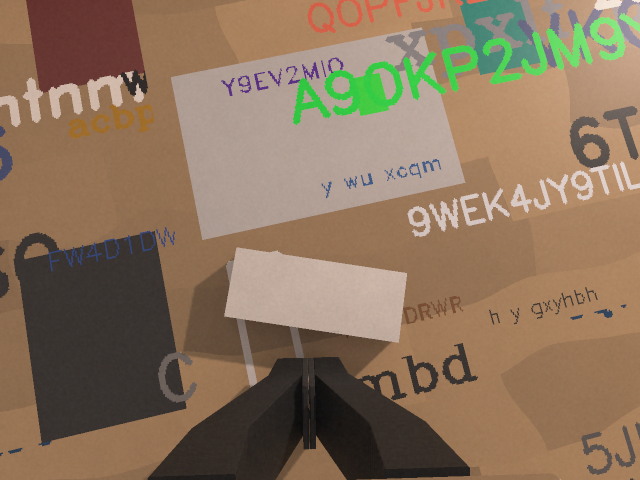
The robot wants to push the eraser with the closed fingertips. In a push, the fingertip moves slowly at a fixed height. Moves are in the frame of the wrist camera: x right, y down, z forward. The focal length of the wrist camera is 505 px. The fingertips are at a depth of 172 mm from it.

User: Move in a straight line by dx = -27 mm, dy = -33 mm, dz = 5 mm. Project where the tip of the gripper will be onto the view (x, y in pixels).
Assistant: (230, 287)

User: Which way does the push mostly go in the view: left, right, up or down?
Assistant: up

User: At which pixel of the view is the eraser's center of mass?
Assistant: (316, 295)

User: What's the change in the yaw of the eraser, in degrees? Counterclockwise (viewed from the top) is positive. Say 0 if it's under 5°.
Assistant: -28
